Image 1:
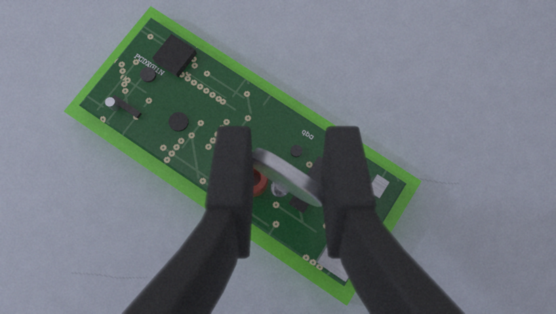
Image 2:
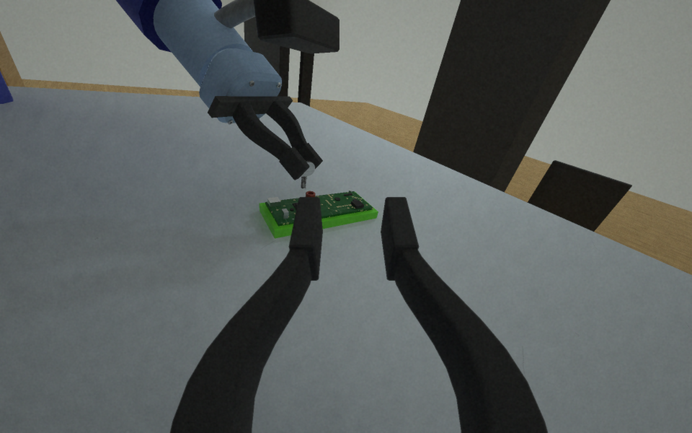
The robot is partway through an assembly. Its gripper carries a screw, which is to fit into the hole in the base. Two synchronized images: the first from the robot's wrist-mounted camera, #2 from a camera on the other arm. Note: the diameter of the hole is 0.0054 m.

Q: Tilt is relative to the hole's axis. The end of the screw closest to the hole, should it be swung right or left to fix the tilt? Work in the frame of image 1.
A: It should be swung right.
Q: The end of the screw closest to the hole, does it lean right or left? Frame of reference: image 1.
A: It leans left.
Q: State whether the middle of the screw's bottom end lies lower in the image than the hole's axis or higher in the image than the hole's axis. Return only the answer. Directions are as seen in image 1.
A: lower
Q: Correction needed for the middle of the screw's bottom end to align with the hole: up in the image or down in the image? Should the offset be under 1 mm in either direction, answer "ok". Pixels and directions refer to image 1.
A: up
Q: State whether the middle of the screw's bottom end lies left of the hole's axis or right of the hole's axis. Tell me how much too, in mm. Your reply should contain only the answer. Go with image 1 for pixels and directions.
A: 8 mm right
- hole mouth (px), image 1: [251, 177]
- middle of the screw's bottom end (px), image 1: [279, 188]
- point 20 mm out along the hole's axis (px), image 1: [249, 165]
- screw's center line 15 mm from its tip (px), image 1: [285, 180]
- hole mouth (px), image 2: [310, 193]
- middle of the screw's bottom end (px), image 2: [303, 187]
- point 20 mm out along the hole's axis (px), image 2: [312, 174]
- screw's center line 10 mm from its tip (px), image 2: [303, 178]
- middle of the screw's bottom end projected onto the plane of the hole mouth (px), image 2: [302, 194]
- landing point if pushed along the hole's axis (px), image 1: [278, 191]
